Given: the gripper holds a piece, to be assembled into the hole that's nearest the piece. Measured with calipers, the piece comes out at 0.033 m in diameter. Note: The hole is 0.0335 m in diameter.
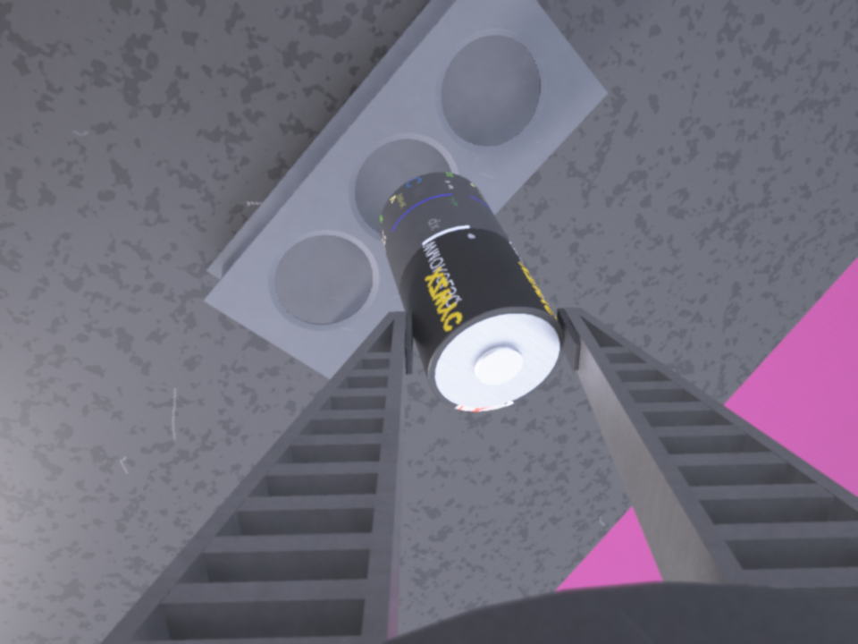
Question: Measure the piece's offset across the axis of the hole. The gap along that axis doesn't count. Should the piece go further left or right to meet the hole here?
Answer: left

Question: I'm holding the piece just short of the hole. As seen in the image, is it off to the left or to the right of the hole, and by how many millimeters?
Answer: To the right, 3.1 mm

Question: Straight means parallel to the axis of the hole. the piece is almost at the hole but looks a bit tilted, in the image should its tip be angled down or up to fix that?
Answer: its tip should be angled down.

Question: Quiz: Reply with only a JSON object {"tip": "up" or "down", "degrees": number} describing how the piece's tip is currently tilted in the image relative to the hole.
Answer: {"tip": "up", "degrees": 13}

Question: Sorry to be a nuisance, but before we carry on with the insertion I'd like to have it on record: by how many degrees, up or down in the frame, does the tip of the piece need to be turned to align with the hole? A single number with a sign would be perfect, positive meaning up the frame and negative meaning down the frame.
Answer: -13°

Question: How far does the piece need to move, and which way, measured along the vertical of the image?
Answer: 2.8 mm toward the top

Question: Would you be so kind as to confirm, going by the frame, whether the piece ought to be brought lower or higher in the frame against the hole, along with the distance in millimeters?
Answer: Higher, 2.8 mm
